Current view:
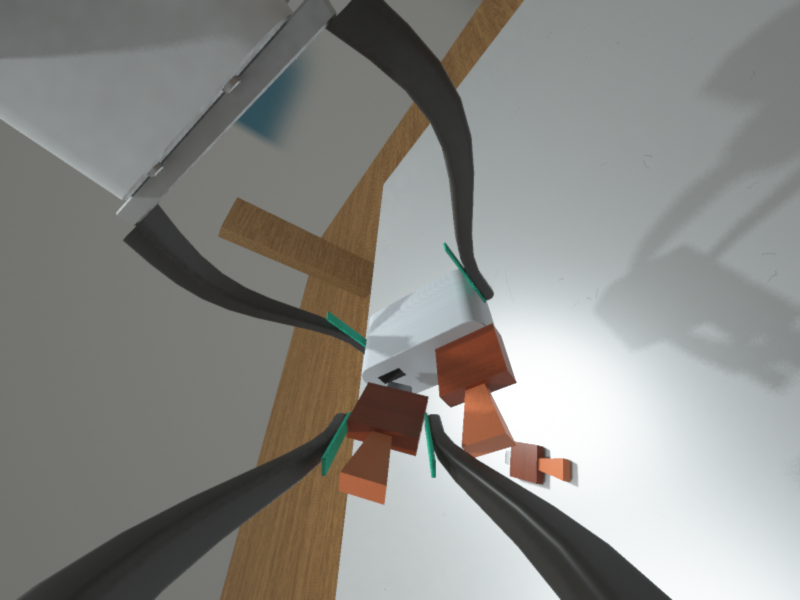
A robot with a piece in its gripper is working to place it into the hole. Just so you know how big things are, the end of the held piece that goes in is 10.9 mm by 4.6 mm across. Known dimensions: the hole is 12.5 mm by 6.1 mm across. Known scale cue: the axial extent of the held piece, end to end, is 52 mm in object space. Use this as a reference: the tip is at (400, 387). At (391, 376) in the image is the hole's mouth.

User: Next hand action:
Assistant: Tilt the piece's rear end 12° to the right and 16° away from the viewer, pivoting on its tip. Roll it 39° anticlockwise, as seen from its rear end. Move the piece 4.3 mm to the left and 0.6 mm toward the viewer. Then push it straight in.

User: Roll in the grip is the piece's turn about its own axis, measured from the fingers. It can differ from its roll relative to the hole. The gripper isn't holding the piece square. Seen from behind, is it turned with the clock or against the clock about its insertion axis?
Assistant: It's turned with the clock.

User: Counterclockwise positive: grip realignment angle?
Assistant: +7°
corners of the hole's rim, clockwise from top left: (377, 377), (398, 367), (406, 375), (385, 384)
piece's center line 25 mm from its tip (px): (385, 426)
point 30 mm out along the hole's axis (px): (388, 437)
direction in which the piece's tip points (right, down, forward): [0.23, -0.34, 0.91]
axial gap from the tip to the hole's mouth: 5.6 mm
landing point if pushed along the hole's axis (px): (401, 377)
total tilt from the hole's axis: 20°
